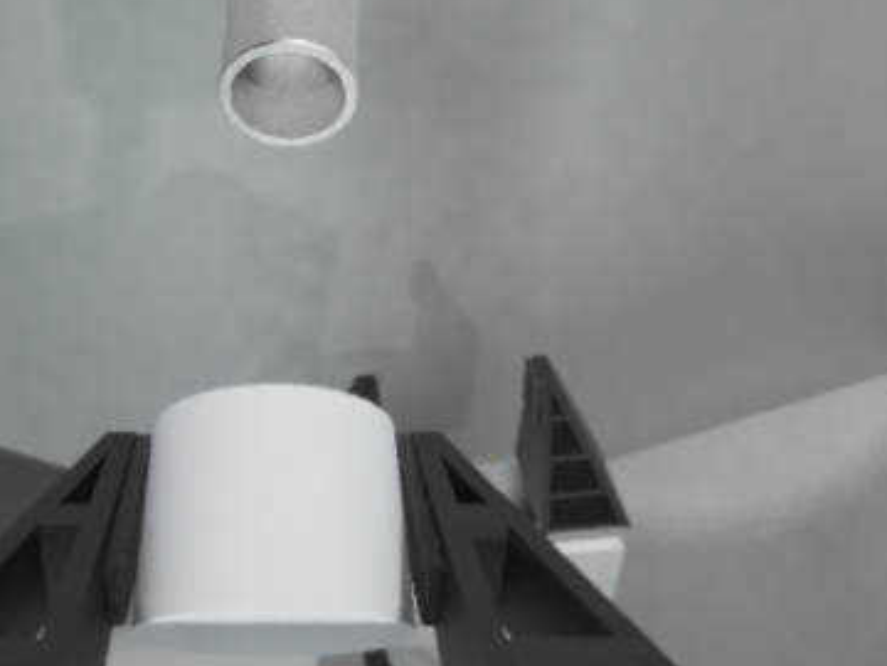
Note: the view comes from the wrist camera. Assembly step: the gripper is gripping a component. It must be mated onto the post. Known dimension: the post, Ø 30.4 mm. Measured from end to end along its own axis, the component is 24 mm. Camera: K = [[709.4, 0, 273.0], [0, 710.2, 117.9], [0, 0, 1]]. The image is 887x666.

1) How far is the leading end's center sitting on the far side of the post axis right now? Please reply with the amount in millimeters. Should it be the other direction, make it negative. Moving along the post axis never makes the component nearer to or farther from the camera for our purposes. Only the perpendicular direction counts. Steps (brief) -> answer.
Leading end at (273, 433), post at (287, 97)
Gap along the axis ≈ 70.1 mm
Pushed straight on, it lands at (289, 105)
Its miss has a component of 7.7 px further from the camera
Scale that way ≈ 3.47 px/mm
Offset = 7.7 / 3.47 = 2.2 mm
Answer: 2.2
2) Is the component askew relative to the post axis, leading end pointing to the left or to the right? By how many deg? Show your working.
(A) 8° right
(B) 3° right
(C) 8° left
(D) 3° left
Leading end at (273, 433)
20 mm back along its center line: (273, 598)
If it were straight, that would be at (265, 596)
The difference has a component of 8.1 px to the right
At about 8.07 px/mm, that's 8.1 / 8.07 = 1.0 mm
Its tail end leans asin(1.0 / 20) = 3° that way, so its leading end points to the left
Answer: D
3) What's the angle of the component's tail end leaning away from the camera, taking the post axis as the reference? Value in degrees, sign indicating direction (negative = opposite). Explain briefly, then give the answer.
If it were straight, the component would be seen about 67° from end-on
It's seen about 70° from end-on
Its tail end leans 70 - 67 = 3° further from the camera, so its leading end points nearer to the camera
Answer: 3
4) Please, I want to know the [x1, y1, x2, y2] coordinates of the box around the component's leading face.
[153, 382, 393, 473]
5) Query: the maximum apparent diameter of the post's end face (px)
136
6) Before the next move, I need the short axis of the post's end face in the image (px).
102
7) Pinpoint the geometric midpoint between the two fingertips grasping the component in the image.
(273, 457)
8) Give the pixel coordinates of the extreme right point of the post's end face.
(356, 101)
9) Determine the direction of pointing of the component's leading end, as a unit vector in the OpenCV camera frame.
[0.00, -0.72, 0.69]
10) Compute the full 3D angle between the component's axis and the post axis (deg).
4
